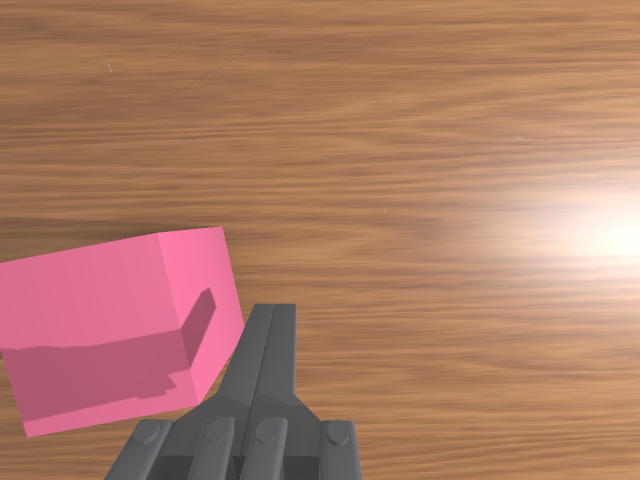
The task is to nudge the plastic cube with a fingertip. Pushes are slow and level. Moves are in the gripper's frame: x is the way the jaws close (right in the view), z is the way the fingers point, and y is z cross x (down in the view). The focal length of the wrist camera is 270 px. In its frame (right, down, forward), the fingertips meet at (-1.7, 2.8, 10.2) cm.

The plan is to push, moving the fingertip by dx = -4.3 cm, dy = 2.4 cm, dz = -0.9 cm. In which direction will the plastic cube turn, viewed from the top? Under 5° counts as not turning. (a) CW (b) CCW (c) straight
a

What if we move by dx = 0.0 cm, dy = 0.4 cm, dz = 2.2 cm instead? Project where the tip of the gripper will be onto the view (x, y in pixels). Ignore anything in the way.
(283, 287)

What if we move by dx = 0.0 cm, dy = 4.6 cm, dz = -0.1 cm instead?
(281, 397)
